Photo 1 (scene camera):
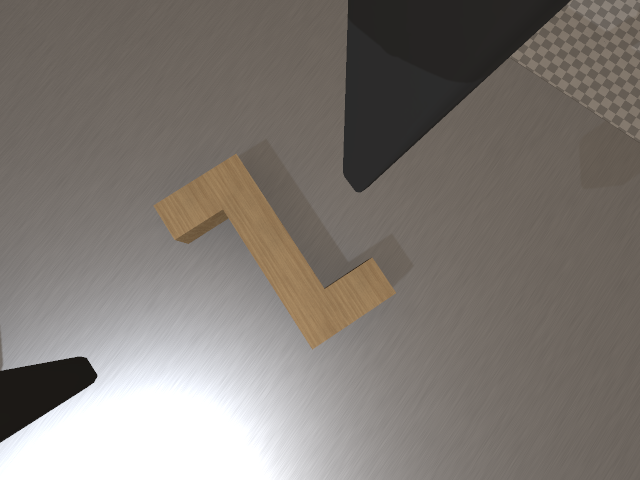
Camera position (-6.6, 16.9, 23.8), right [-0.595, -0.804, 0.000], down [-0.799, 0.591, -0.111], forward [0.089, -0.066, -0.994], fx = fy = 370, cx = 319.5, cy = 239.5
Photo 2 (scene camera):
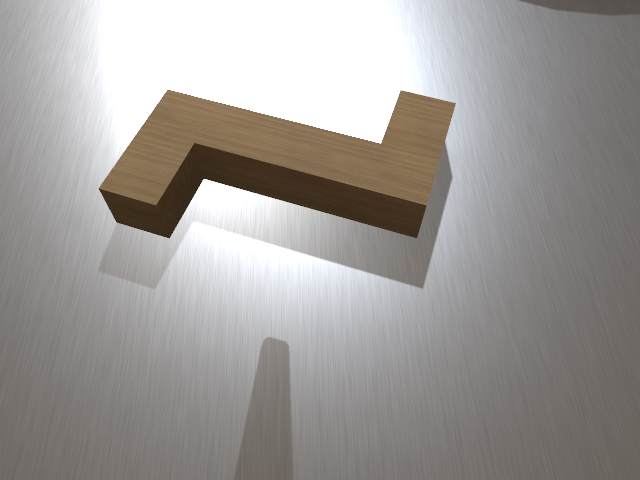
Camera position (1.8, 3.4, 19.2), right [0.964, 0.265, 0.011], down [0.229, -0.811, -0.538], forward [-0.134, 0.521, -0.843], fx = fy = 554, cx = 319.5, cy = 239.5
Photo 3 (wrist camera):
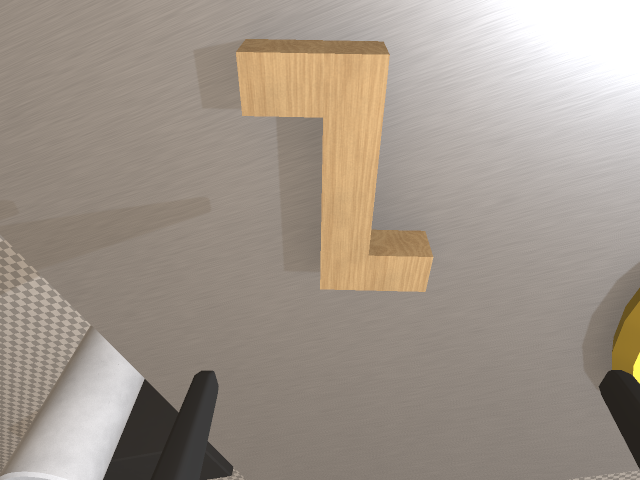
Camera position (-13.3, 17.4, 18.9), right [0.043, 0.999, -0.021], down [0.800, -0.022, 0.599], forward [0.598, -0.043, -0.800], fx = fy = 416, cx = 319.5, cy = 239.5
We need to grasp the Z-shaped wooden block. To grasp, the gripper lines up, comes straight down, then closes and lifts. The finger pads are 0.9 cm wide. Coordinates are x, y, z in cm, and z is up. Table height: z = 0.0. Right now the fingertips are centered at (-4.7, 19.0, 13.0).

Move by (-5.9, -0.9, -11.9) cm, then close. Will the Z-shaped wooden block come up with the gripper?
No

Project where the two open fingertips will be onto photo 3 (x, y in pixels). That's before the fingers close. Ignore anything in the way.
(232, 18) and (470, 11)
